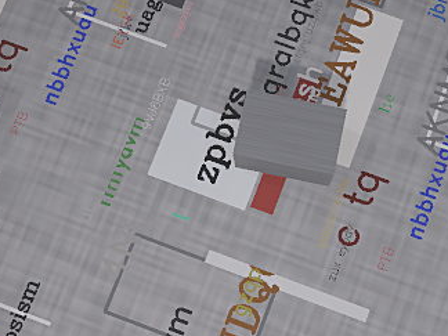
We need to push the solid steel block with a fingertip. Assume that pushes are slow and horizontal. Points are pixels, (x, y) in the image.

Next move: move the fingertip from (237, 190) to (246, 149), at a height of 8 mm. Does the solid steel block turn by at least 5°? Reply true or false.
true
